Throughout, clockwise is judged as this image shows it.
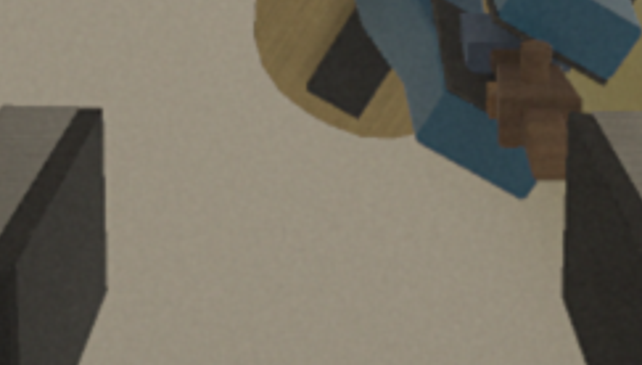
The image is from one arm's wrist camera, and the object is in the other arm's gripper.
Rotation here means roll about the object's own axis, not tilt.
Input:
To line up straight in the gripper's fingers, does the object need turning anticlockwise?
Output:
no
